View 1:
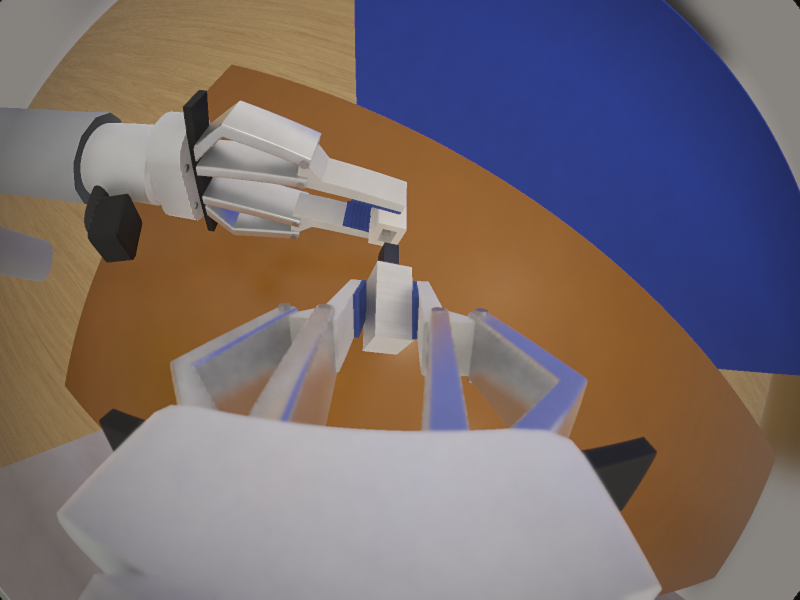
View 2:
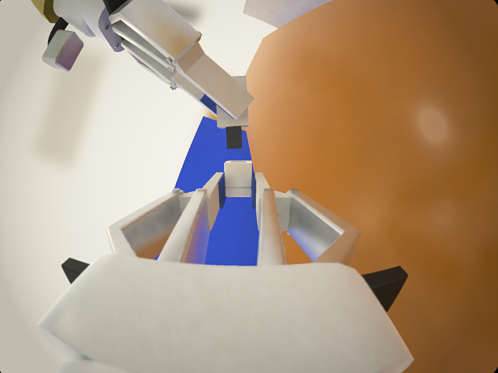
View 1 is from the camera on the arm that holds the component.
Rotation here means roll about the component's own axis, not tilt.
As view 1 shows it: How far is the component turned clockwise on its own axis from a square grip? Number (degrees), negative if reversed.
19
